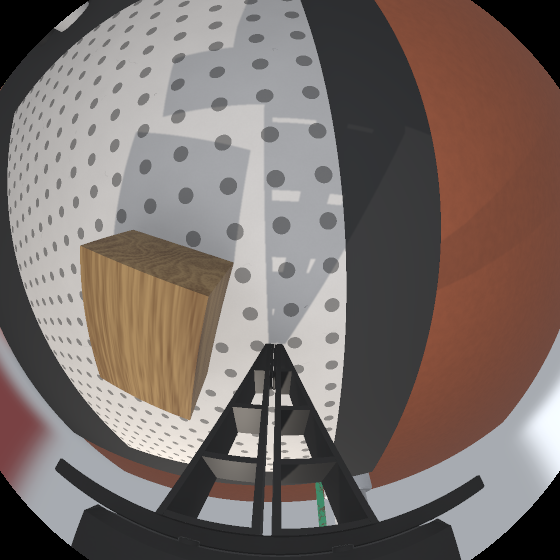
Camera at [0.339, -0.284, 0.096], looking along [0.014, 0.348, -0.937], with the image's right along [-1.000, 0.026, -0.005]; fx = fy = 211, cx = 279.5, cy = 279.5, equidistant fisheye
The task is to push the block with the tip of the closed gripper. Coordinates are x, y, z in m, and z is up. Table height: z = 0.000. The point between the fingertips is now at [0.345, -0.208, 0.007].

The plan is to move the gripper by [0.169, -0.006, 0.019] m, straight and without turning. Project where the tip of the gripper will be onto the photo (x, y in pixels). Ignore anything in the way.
[56, 337]

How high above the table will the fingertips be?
0.026 m

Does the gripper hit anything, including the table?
Yes.

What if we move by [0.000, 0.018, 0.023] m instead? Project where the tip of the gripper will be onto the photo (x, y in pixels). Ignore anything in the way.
[274, 406]
